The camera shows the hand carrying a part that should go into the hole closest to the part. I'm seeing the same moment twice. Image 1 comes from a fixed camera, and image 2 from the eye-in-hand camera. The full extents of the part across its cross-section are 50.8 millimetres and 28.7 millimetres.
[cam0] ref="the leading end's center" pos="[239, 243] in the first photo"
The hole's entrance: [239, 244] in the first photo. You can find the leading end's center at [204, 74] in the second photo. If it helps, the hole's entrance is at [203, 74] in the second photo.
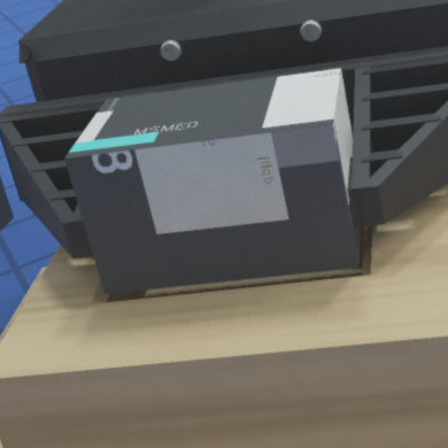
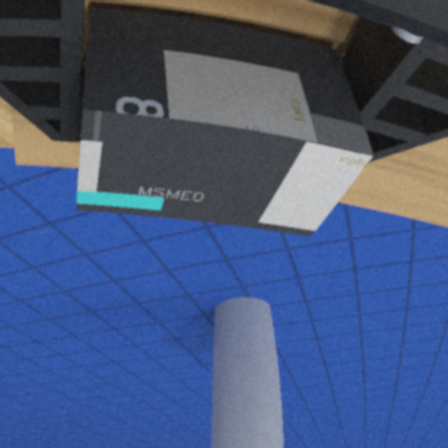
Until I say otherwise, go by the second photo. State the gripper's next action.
It's lined up and straight, so push it straight in.
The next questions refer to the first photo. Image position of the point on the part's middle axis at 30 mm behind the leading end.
[209, 111]
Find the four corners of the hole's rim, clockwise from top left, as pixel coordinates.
[138, 222], [364, 196], [360, 270], [101, 297]
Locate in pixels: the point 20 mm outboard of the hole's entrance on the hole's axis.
[220, 158]
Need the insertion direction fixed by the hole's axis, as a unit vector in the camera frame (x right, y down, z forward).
[0.17, 0.91, 0.37]
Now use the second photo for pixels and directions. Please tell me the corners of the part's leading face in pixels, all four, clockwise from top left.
[89, 7], [335, 48], [290, 134], [83, 107]
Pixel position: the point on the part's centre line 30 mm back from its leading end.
[217, 179]
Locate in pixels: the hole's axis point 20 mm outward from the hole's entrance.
[212, 139]
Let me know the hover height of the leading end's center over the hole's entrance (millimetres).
0.2 mm
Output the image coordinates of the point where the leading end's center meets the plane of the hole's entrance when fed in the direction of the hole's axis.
[204, 73]
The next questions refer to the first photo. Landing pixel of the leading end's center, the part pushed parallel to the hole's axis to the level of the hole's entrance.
[240, 243]
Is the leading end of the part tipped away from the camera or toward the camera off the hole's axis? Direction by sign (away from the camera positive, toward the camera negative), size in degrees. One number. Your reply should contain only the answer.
0
